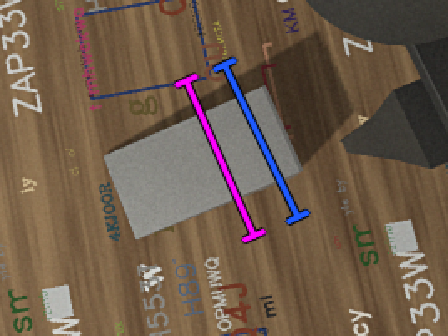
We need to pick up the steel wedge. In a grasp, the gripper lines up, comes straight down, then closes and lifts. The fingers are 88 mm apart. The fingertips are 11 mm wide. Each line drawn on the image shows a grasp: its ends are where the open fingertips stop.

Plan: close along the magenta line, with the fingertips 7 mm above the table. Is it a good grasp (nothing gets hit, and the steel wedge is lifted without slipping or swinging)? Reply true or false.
true
